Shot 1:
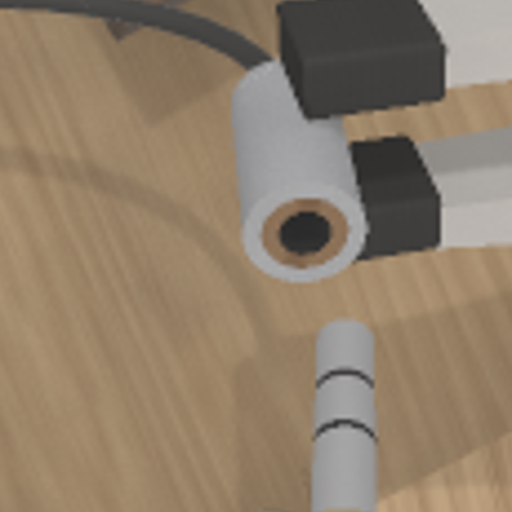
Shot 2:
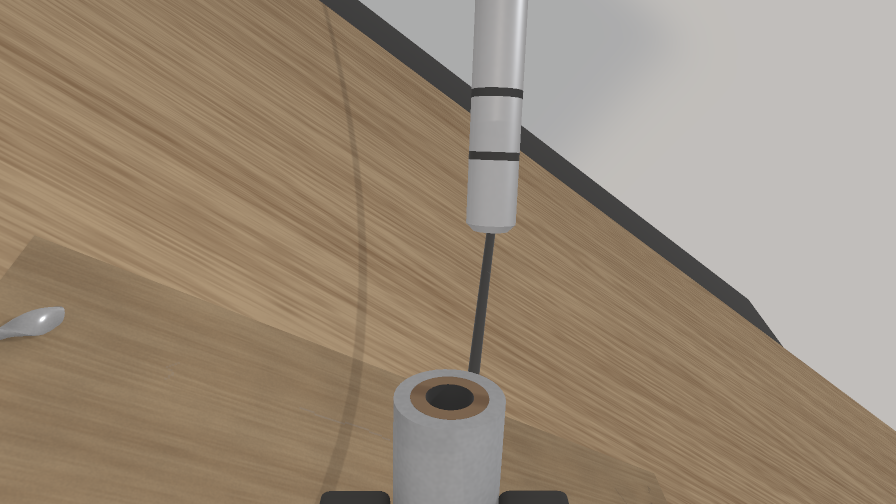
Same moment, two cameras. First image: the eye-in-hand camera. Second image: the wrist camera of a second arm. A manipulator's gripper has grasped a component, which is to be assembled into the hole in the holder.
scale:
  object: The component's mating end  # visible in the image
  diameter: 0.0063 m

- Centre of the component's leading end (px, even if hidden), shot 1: x=345, y=335
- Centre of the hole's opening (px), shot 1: x=305, y=233
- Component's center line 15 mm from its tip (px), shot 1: x=344, y=431
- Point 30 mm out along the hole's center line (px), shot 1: x=330, y=390
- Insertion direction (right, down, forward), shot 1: [-0.12, -0.53, 0.84]
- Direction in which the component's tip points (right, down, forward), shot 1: [0.01, -0.53, 0.85]
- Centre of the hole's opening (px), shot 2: x=449, y=396
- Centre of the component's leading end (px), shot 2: x=490, y=230
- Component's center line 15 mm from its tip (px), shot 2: x=496, y=111
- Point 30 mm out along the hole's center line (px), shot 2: x=457, y=194
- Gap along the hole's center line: 25.8 mm
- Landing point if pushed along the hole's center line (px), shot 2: x=480, y=406
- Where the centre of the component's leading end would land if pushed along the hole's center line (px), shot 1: x=321, y=205

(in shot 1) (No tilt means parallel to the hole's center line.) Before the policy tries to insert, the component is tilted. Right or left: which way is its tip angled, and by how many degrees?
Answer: Right, 7.3 degrees

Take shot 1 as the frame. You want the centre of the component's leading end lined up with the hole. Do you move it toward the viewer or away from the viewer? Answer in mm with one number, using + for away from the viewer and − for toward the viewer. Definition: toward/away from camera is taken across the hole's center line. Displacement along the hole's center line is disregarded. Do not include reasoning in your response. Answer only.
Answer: 4.1

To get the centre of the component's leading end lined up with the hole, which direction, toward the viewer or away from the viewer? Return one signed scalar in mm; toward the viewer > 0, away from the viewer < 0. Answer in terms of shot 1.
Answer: -4.1
